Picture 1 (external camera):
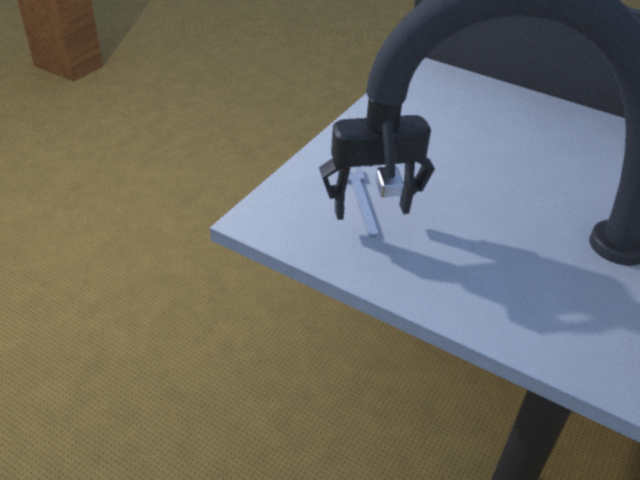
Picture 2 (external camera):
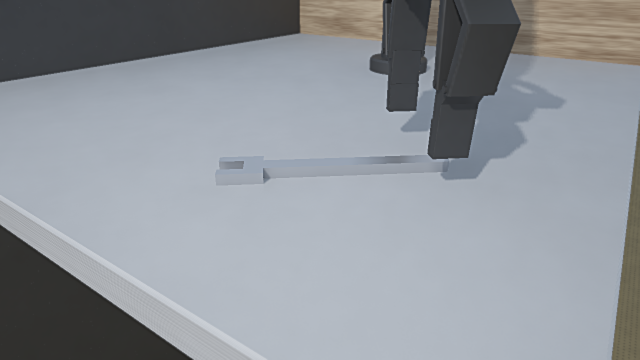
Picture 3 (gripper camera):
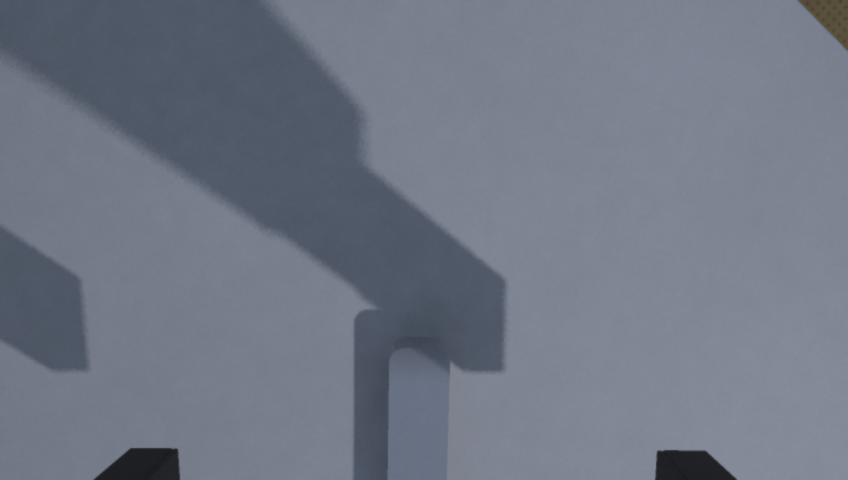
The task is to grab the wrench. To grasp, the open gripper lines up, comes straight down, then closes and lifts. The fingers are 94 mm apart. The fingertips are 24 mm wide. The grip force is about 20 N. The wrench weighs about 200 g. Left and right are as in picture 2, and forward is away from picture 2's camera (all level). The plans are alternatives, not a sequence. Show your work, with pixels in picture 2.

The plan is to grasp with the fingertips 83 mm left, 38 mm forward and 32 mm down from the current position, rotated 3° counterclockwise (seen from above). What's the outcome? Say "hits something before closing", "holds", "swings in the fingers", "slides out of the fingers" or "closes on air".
Open fingertips: [303, 132] and [320, 172]
Their height above the table: 0 mm
Way in: a finger hits the wrench at [305, 164].
Answer: hits something before closing

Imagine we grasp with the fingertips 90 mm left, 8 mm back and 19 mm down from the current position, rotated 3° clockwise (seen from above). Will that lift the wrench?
Open fingertips: [298, 135] and [303, 183]
Their height above the table: 14 mm
Way in: clear.
Between the pads: nothing. They close 5 mm short of it.
Answer: No.

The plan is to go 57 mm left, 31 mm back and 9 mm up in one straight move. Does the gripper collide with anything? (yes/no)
Path of the gripper's tip: [420, 129] to [348, 130]
Height above the table: 33 mm to 42 mm
Nothing is in the way.
Answer: no
